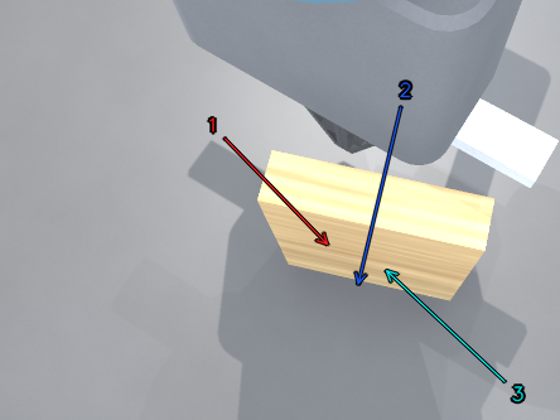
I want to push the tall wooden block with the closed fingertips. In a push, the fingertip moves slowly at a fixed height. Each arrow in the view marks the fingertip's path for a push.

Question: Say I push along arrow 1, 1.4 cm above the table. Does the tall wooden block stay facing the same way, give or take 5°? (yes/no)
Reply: no
